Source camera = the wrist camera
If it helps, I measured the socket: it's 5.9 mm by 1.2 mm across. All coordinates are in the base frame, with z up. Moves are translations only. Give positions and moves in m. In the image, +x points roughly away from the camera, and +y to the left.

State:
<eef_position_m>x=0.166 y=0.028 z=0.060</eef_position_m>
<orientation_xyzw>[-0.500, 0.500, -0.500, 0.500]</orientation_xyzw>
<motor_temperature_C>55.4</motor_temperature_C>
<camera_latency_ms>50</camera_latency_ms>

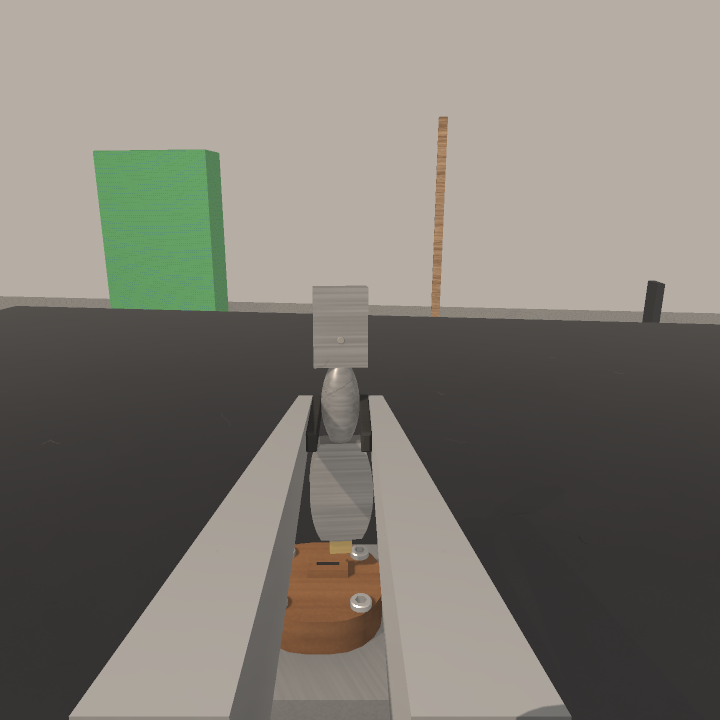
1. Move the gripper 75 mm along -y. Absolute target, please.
x=0.166 y=-0.047 z=0.060
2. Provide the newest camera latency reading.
50 ms
